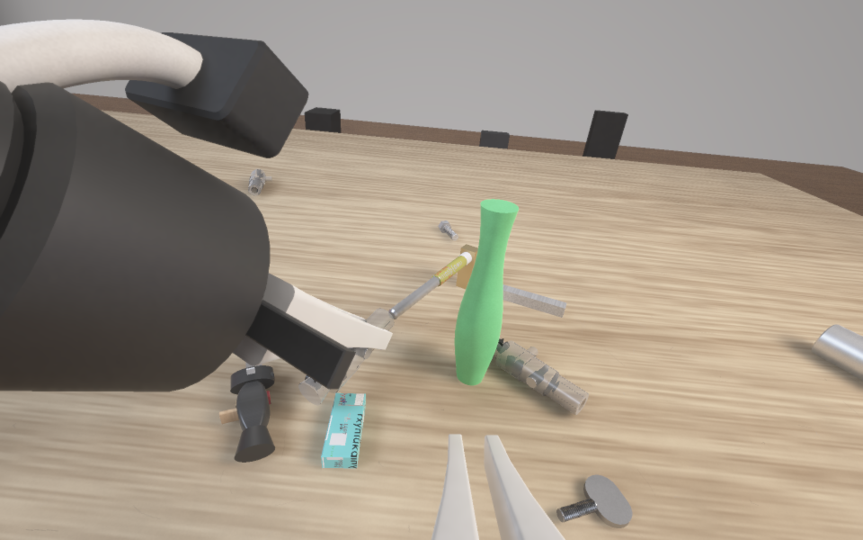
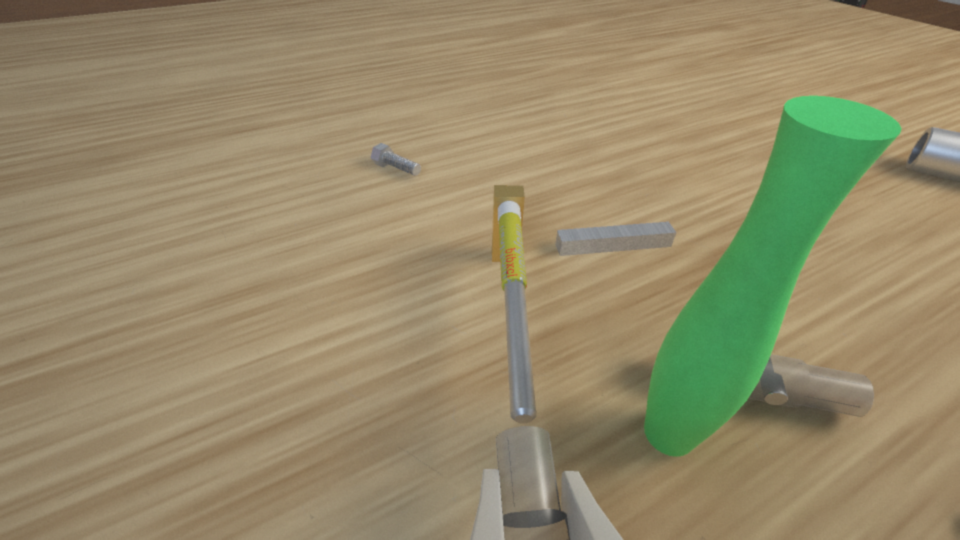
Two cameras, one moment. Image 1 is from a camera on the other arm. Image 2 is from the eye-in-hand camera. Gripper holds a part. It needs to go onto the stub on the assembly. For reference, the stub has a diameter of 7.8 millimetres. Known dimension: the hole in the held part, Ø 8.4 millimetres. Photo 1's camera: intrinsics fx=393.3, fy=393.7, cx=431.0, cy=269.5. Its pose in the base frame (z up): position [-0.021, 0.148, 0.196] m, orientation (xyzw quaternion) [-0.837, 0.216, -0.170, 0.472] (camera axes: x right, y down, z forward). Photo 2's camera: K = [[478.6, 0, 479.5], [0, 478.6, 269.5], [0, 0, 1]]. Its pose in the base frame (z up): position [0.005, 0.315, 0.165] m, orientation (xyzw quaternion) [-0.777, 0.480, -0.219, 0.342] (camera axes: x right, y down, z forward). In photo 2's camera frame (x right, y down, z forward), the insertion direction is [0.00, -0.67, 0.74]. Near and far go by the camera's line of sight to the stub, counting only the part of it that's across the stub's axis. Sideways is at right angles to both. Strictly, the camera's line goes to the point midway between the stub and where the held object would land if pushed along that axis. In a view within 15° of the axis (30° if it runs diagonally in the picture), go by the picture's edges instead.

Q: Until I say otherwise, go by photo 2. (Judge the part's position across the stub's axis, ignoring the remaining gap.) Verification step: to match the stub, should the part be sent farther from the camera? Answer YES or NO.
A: YES

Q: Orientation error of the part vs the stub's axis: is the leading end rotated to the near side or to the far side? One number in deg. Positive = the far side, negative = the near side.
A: -7

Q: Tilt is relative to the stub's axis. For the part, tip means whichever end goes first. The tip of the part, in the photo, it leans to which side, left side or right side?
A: left

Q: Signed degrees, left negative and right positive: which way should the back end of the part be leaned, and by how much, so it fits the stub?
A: -3°
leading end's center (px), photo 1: (384, 317)
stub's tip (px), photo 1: (391, 315)
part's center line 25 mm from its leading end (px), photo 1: (361, 341)
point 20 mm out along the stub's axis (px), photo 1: (372, 330)
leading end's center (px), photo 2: (522, 436)
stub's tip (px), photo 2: (523, 419)
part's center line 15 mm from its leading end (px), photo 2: (528, 492)
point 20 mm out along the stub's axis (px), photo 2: (528, 487)
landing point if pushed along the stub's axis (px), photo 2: (520, 417)
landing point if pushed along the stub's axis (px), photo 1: (390, 313)
